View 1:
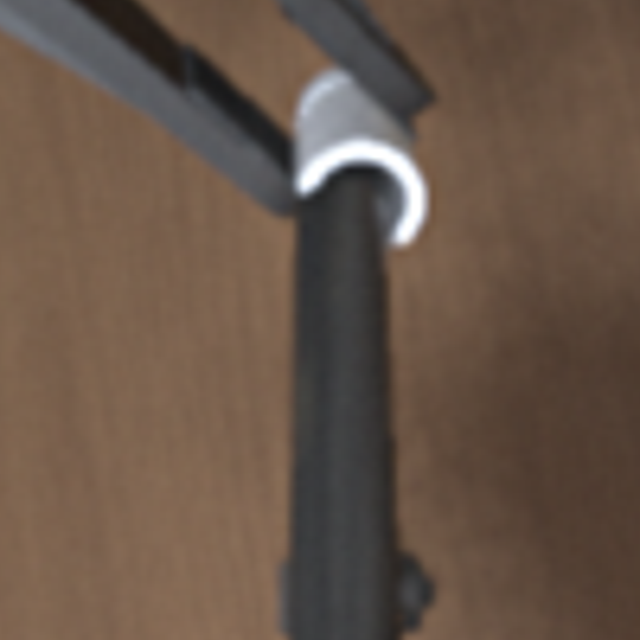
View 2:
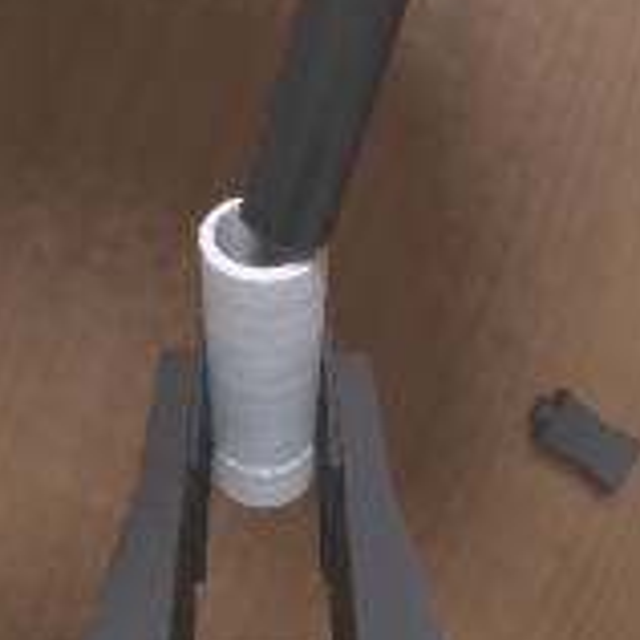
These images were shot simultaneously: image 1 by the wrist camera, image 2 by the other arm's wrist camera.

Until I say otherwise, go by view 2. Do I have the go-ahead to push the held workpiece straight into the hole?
No. Tilt the held workpiece's tail end 15° left and 16° closer to the camera, pivoting on its tip. Move the held workpiece 2.0 mm left and 1.1 mm farther from the camera. Then push it straight in.
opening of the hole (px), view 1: (361, 202)
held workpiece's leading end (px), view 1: (339, 212)
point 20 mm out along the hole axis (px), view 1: (368, 263)
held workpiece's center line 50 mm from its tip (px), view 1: (344, 582)
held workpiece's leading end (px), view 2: (285, 224)
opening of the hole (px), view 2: (264, 232)
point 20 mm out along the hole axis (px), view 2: (264, 61)
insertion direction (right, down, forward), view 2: [0.01, 0.65, 0.76]
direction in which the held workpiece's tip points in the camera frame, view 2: [-0.24, 0.81, 0.54]
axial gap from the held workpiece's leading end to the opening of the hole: 2.1 mm
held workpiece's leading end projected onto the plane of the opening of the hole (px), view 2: (284, 240)
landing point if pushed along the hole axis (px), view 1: (339, 206)
